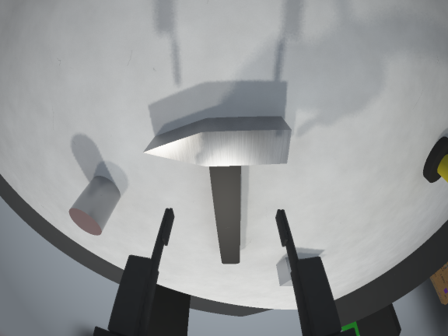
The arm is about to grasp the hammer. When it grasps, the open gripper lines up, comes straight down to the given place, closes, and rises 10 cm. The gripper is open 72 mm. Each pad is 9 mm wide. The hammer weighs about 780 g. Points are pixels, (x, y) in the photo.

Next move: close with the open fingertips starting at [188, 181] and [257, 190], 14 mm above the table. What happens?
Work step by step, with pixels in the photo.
Way in: clear.
The fingers overlap it by 9 mm from their tips.
Width at the pads: 29 mm
Once gripped, the pads press on it about 10° from head-on.
Weight: about 780 g
Center of mass: [228, 151], 43 mm horizontally from the middle of where it's gripped
That's more twist than the pads can resist.
Answer: It swings in the fingers, since they grip too far from its center of mass.
